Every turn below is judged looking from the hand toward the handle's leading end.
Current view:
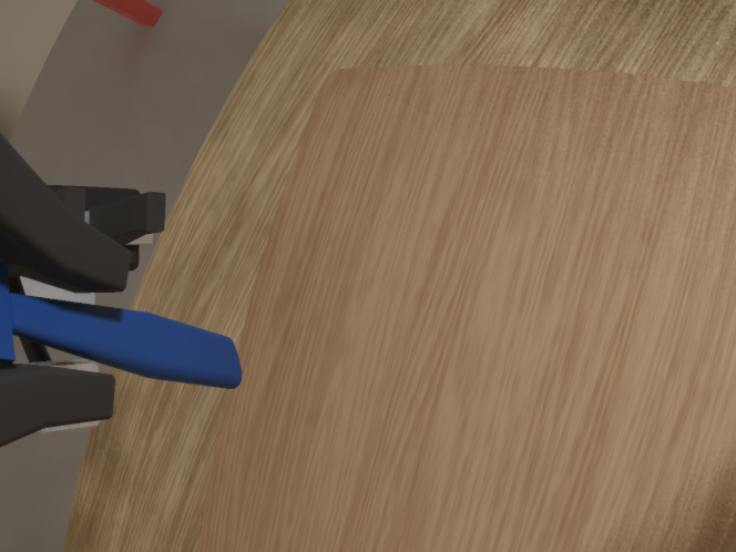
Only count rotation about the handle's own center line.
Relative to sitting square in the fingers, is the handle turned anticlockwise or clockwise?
Anticlockwise
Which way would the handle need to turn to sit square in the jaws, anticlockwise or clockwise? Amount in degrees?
Clockwise, 22 deg
